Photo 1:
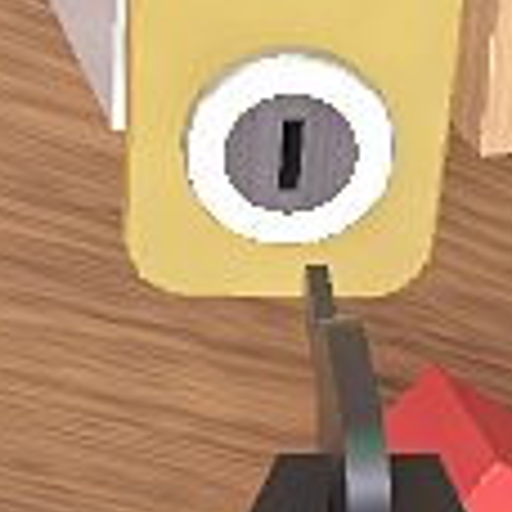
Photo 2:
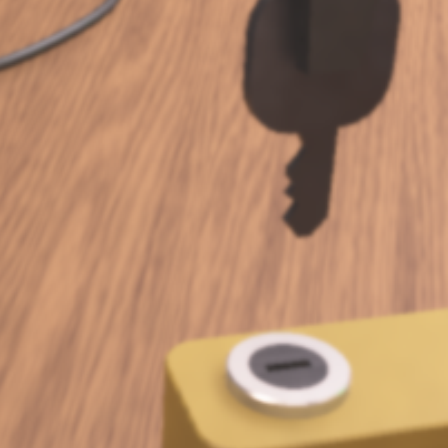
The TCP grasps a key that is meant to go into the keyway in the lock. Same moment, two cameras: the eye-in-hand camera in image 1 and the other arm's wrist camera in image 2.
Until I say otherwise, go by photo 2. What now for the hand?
Turn the key 5 degrees clockwise, as seen from its tail end. Then guide it straight in.
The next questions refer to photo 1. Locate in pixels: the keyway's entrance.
x=291, y=154
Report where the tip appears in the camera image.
x=313, y=285
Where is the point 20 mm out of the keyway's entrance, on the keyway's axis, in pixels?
x=309, y=255
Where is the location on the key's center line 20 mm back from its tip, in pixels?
x=337, y=417
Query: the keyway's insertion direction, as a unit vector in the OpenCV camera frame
[-0.19, -0.49, 0.85]
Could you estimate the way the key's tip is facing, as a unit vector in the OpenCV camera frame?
[-0.19, -0.49, 0.85]
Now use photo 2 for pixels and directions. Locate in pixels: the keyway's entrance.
x=288, y=366
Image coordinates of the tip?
x=301, y=234
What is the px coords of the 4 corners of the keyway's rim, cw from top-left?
x=264, y=365, x=308, y=359, x=312, y=366, x=268, y=372
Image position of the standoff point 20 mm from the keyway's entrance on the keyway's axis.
x=299, y=263
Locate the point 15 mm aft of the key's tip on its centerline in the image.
x=311, y=146
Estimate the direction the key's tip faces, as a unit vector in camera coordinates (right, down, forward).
[0.01, 0.85, 0.52]
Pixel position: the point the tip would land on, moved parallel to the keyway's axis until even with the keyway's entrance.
x=288, y=365
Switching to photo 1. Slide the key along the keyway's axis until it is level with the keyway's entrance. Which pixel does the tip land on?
x=290, y=155
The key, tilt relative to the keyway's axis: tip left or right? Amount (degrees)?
0 degrees
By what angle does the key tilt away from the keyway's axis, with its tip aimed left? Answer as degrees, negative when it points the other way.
0
